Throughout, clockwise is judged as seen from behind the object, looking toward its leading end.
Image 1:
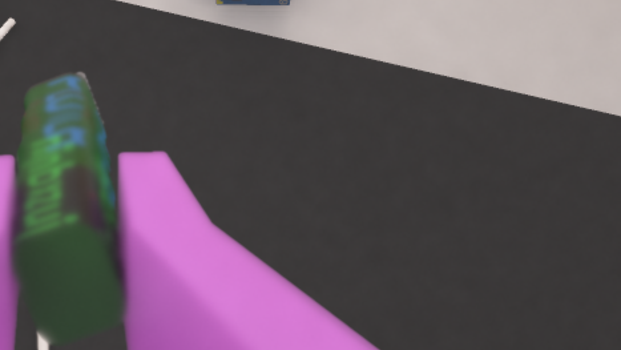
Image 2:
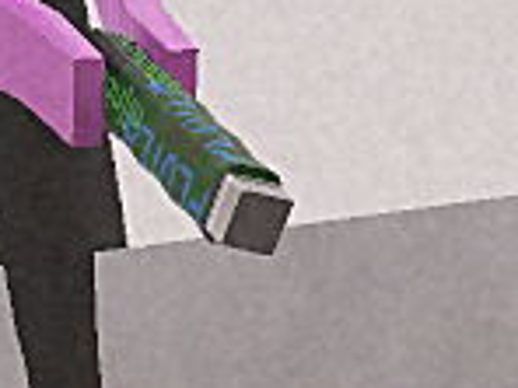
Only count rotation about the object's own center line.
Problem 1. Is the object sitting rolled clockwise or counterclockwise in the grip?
counterclockwise
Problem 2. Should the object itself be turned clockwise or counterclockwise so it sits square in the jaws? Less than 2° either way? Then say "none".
clockwise
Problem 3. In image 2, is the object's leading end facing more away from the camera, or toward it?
toward
